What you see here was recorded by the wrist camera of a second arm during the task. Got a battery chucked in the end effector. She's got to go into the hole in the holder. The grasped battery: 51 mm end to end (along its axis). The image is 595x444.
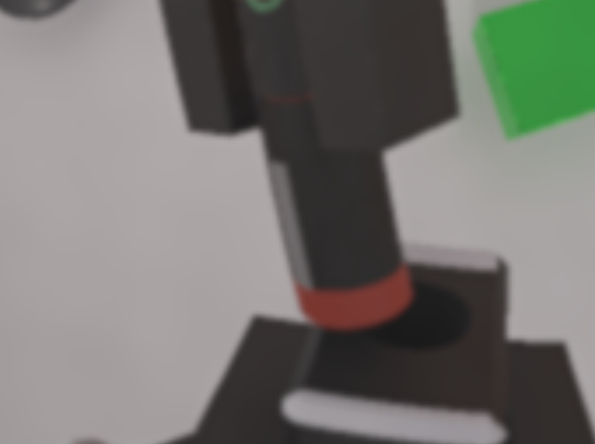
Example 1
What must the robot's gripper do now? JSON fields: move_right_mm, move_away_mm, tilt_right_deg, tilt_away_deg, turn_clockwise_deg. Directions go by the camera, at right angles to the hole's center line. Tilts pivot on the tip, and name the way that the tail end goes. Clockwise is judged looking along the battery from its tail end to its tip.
{"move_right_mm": 7.3, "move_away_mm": 2.1, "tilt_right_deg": 13, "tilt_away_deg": -8, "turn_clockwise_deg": 0}
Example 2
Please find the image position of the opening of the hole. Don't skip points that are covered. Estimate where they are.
(412, 313)
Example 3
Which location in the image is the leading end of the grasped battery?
(355, 302)
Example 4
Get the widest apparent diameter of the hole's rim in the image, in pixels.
121
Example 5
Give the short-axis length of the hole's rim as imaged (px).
69
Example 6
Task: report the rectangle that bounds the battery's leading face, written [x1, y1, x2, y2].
[300, 276, 411, 330]
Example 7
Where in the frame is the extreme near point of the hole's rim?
(412, 350)
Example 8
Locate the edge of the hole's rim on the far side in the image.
(413, 281)
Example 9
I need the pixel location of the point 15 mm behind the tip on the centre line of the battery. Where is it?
(333, 201)
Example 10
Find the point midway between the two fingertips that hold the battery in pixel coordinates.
(314, 127)
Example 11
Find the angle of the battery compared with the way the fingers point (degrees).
5
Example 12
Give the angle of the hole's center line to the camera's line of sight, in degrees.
51
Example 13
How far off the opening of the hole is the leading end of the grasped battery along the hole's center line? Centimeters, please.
0.3 cm
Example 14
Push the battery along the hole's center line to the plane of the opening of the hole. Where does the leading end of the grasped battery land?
(354, 318)
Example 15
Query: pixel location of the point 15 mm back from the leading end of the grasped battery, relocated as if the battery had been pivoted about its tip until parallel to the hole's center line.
(360, 208)
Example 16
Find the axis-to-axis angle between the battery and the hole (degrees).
15
